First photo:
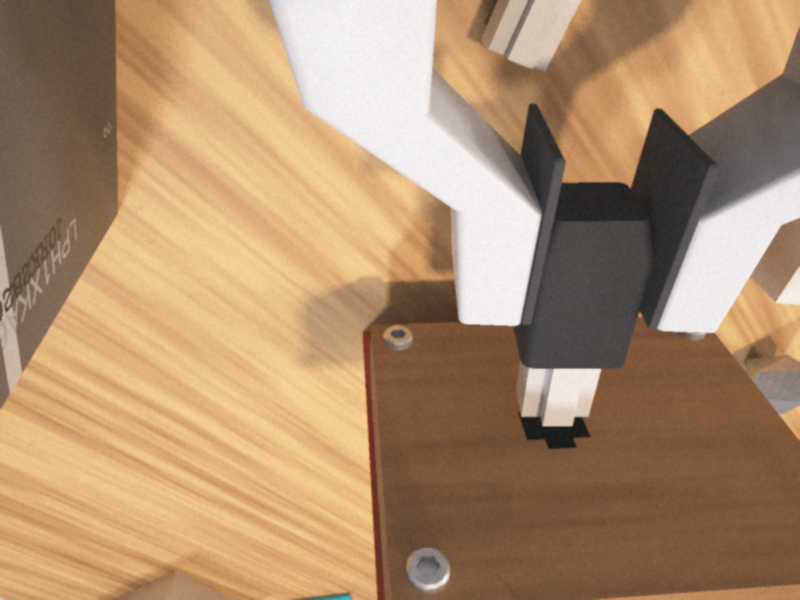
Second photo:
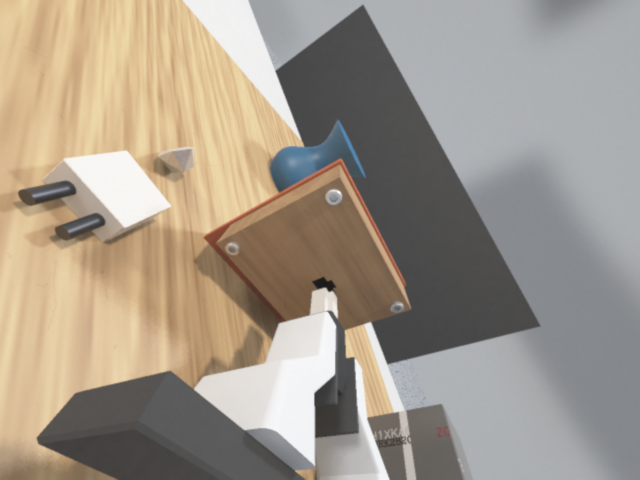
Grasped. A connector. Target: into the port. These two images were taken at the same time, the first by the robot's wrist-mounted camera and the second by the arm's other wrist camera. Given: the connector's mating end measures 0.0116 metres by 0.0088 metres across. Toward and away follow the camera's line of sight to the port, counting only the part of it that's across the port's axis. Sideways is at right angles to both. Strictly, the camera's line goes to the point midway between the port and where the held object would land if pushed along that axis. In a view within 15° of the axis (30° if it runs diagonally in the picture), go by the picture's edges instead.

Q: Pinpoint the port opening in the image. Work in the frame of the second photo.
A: (323, 287)
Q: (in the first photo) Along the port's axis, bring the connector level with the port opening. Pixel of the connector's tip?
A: (545, 422)
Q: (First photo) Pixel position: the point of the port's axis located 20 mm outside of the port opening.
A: (576, 342)
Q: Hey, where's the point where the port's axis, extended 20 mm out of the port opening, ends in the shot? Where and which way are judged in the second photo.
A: (321, 320)
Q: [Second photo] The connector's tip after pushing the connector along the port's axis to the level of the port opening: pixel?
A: (324, 289)
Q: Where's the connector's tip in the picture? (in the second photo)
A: (324, 297)
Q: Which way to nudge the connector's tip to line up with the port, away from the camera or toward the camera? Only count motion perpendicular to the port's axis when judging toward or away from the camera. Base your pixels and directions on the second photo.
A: Toward
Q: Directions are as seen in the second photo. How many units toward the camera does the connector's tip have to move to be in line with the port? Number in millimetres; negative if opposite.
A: +1
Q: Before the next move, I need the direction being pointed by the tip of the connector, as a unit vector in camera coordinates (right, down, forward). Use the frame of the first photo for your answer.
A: [0.01, 0.80, 0.61]
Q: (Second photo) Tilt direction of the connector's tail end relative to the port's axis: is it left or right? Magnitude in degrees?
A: Right, 1°
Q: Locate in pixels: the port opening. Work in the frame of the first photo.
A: (553, 424)
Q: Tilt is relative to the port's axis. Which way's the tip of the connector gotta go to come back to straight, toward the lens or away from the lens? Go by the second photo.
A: Away
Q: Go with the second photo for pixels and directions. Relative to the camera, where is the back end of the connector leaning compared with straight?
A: Away from the camera
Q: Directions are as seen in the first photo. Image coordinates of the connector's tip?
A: (551, 403)
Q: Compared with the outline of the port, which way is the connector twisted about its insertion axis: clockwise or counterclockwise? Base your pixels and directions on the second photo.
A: It's twisted clockwise.
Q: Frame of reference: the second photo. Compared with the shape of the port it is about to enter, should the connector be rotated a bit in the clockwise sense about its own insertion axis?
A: No
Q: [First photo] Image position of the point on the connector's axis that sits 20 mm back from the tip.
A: (568, 316)
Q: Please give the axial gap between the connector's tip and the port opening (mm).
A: 5 mm
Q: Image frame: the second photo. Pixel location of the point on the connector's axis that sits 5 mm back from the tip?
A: (323, 305)
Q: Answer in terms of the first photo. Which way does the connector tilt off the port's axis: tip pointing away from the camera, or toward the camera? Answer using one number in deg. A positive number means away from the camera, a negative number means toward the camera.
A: +1
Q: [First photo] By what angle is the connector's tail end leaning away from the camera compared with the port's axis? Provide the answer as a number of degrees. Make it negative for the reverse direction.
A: -1
